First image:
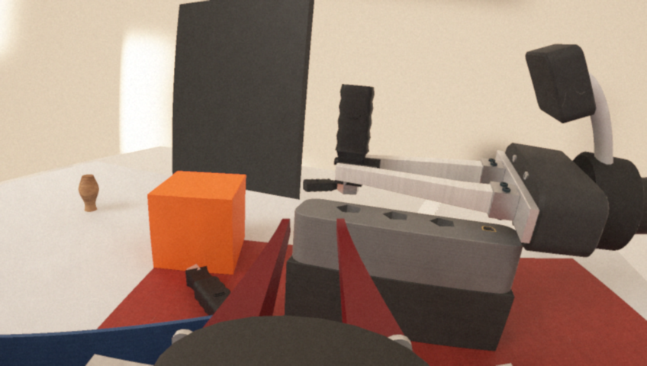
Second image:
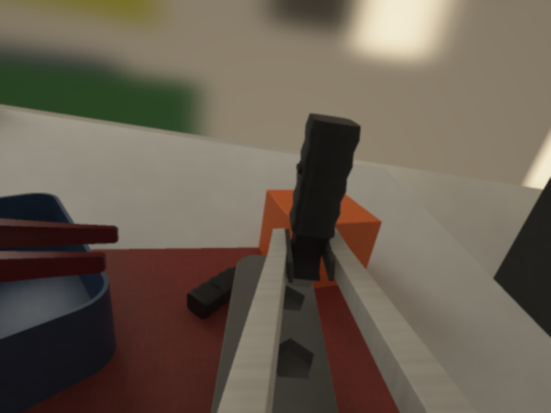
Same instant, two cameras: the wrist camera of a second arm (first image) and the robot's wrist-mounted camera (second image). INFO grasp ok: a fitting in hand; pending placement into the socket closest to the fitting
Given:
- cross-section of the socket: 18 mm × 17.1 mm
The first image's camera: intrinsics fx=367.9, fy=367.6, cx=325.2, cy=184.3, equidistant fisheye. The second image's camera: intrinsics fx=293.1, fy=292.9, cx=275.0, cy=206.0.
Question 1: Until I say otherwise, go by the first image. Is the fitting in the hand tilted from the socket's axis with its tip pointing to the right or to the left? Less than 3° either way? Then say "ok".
ok

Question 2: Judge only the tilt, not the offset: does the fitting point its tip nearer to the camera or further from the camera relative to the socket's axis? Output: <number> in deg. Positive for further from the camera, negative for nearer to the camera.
0

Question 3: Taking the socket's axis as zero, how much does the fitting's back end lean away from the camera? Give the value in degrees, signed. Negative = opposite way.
0

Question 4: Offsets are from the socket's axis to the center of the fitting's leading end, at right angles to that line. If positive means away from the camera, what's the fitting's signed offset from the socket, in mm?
+4.2 mm

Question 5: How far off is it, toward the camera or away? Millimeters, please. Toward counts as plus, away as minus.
-4.2 mm
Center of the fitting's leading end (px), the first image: (348,192)
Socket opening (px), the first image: (349,208)
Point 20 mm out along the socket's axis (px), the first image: (352,180)
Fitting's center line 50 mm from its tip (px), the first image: (355,120)
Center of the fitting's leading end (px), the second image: (298,277)
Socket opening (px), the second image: (287,298)
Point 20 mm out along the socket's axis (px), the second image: (294,264)
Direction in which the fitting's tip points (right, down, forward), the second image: [-0.14, 0.90, 0.41]
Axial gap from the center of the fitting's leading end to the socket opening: 10.7 mm
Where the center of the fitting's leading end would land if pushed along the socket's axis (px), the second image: (295,295)
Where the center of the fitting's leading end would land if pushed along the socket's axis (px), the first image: (346,206)

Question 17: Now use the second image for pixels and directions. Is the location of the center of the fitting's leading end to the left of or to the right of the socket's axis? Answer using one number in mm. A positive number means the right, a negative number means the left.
3.3

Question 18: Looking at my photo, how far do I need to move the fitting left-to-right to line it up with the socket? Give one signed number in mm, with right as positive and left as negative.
-3.3 mm
